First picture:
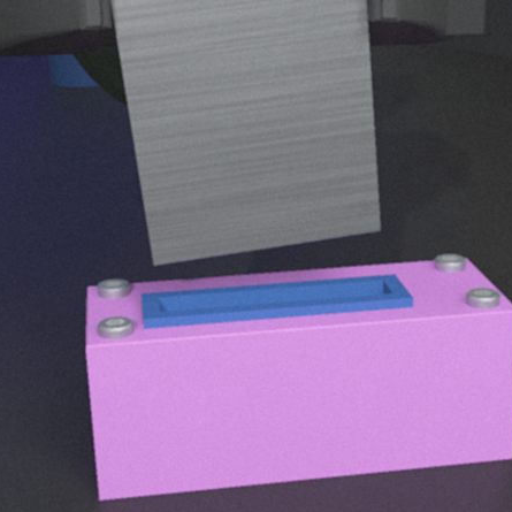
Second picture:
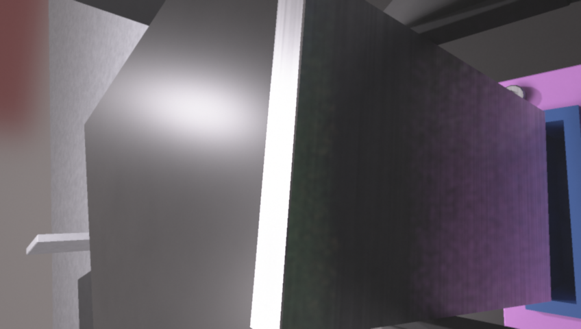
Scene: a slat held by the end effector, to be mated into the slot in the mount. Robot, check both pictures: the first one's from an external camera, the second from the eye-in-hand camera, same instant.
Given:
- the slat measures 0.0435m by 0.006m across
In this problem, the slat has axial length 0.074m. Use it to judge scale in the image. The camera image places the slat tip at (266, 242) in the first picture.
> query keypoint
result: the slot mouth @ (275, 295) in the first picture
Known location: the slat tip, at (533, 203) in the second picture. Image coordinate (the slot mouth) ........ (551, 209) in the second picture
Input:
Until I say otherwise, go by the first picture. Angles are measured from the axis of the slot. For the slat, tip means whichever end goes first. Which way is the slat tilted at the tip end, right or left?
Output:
Right

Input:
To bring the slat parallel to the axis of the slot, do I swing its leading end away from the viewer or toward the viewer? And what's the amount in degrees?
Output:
toward, 7 deg

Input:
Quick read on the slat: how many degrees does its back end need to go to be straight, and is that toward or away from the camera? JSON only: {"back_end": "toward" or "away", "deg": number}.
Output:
{"back_end": "away", "deg": 7}

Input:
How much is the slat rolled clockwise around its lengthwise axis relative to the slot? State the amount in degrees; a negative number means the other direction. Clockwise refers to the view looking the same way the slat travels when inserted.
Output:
0

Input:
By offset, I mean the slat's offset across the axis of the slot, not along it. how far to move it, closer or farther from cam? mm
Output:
farther, 1.2 mm

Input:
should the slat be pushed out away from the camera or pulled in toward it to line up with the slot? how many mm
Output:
pushed out away from the camera, 1.2 mm
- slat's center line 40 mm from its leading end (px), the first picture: (243, 36)
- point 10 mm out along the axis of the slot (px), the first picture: (273, 246)
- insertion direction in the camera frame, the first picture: [0.03, 0.94, 0.33]
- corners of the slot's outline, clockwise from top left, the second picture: (528, 124), (563, 119), (576, 304), (538, 298)
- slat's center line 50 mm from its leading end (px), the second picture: (404, 172)
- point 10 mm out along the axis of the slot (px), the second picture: (540, 209)
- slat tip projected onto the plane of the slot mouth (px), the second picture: (546, 203)
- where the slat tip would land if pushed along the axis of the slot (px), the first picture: (267, 297)

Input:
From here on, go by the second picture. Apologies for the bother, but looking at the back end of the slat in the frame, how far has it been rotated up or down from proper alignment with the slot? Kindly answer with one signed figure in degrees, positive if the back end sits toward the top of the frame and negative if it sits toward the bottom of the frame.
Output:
+5°
